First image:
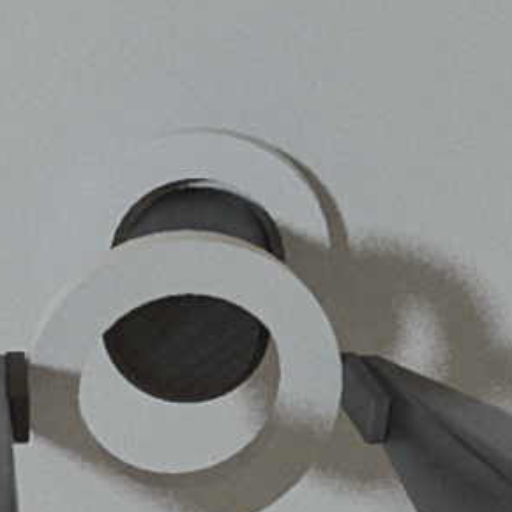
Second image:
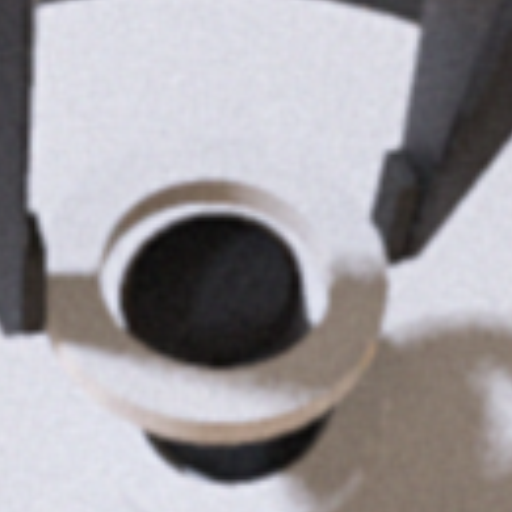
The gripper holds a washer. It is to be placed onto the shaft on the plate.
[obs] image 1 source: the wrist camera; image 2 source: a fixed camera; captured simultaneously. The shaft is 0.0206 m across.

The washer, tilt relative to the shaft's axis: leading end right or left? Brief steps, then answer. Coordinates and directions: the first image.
Leading end at (178, 380)
10 mm back along its center line: (191, 412)
If it were straight, that would be at (172, 412)
The difference has a component of 18.3 px right
At about 9.05 px/mm, that's 18.3 / 9.05 = 2.0 mm
Its tail end leans asin(2.0 / 10) = 12° that way, so its leading end points left
So: Left

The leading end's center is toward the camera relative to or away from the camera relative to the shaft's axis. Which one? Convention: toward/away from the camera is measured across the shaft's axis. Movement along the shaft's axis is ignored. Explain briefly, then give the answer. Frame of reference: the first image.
The first image: leading end at (178, 380), shaft at (184, 329)
The second image: leading end at (214, 295), shaft at (209, 282)
Let g be the gap along the axis, d the offset away from the first image's camera, and s the offset to the right in the first image
s ≈ 0.4 mm
In the first image it looks 6.0 mm out along the axis: 0.34 g + 0.94 d = 6.0
In the second image it looks -1.5 mm out along the axis: 0.52 g - 0.86 d - 0.04 s = -1.5
Solving: g = 4.8 mm, d = 4.6 mm
So: Away
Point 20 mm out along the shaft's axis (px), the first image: (172, 391)
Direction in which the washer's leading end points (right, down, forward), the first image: [-0.03, -0.38, 0.92]
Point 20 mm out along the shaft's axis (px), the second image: (185, 183)
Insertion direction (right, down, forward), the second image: [0.01, 0.55, 0.83]
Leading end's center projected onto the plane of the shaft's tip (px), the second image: (219, 317)
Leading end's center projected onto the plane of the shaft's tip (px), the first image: (181, 365)
